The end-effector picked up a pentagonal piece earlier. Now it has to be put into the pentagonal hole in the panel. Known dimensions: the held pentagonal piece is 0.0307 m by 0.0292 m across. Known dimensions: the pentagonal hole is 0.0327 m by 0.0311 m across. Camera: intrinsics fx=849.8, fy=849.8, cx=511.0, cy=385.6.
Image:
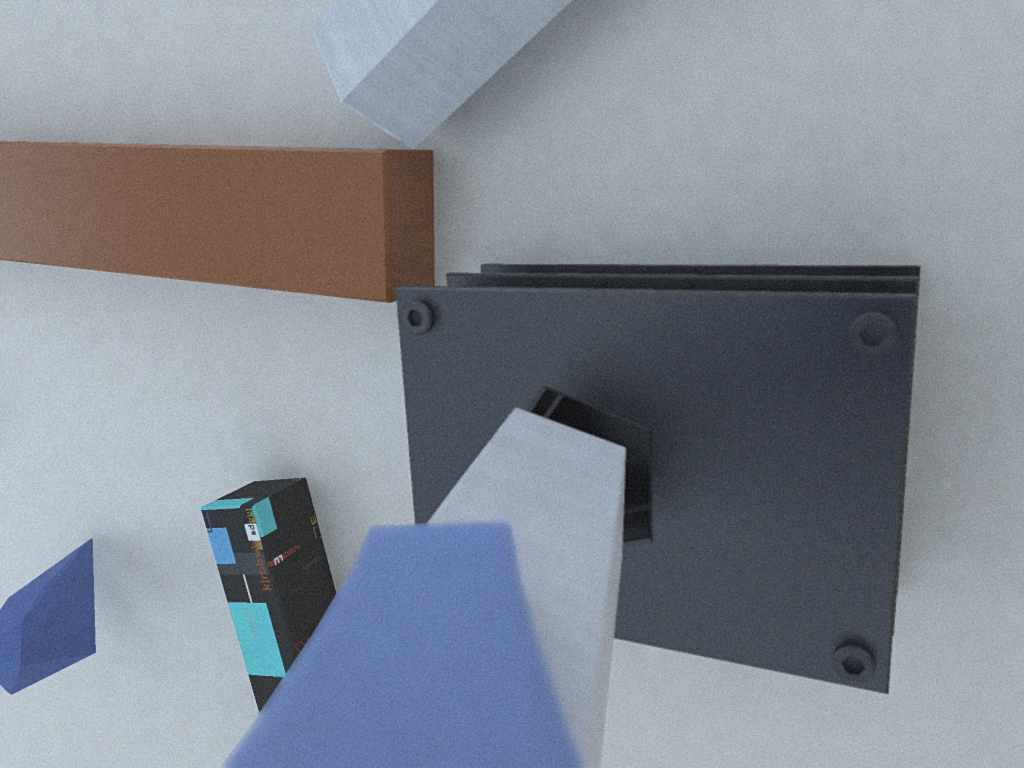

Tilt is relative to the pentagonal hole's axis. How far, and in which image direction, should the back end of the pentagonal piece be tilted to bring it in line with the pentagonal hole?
16° to the left

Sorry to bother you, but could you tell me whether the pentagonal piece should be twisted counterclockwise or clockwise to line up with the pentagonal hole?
Counterclockwise

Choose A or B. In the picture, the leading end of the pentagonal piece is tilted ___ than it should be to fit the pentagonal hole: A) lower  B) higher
A

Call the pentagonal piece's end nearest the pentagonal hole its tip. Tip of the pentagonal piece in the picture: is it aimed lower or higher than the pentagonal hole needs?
lower

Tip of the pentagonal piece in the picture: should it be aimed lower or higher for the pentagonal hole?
higher

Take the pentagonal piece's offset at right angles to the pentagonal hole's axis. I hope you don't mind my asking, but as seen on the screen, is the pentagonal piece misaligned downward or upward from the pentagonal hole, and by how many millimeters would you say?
Upward, 2 mm
